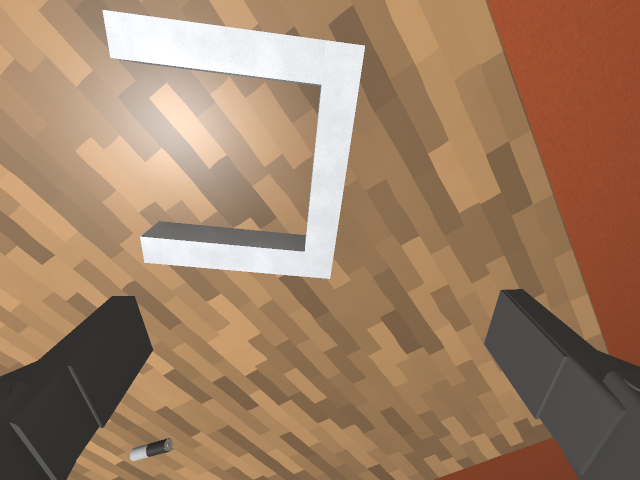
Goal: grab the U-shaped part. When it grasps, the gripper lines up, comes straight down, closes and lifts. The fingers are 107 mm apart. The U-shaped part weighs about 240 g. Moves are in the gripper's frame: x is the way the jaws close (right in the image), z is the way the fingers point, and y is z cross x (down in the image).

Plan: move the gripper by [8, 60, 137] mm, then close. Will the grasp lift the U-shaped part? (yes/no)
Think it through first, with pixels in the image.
Open fingertips: [261, 264] and [393, 262]
Their height above the table: 19 mm
Way in: a finger hits the U-shaped part at [258, 260].
Answer: no
